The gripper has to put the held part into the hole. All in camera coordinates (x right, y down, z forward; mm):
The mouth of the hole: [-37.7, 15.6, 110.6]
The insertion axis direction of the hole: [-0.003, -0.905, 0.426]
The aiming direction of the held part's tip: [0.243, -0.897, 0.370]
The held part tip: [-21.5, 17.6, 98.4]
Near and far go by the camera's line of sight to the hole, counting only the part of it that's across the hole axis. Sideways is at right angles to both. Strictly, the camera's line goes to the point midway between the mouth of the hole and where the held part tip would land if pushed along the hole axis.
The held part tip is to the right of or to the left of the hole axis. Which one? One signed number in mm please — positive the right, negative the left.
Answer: +12.7

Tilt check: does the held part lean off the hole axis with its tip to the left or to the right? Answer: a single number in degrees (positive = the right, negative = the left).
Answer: +12.9

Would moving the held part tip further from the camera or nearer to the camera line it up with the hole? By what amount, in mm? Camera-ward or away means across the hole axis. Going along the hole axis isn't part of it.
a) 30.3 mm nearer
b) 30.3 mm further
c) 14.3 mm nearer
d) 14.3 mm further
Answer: d

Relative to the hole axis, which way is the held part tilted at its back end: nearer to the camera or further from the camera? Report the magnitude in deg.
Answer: Further, 6.7°
